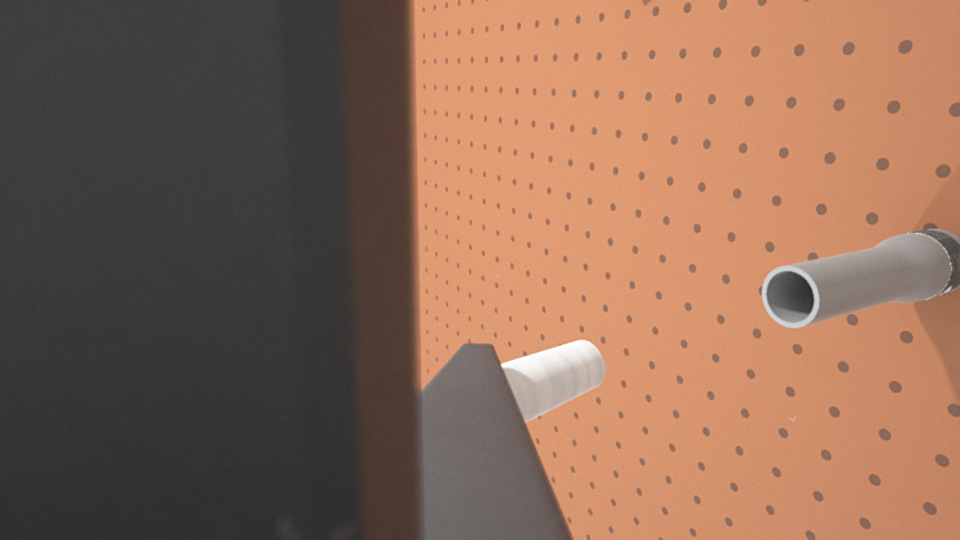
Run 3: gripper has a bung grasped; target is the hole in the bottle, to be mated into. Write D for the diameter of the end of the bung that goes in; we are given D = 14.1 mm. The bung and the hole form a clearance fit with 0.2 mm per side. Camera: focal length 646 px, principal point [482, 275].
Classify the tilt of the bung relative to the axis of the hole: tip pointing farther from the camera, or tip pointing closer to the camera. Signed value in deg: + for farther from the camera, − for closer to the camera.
5

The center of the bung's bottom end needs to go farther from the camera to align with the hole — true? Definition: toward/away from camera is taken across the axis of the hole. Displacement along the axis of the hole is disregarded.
No

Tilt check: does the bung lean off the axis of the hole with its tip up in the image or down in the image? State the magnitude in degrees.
5° up

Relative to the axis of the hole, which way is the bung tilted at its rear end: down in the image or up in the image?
Down
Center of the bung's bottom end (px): [586, 363]
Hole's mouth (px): [789, 296]
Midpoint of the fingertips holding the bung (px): [478, 400]
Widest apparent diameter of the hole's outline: 54 px
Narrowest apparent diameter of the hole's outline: 46 px
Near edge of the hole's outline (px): [812, 290]
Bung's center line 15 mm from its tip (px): [543, 381]
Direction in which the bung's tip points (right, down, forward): [0.79, -0.20, 0.58]
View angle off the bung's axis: 48°
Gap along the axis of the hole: 59.5 mm
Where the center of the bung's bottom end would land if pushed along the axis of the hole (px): [743, 323]
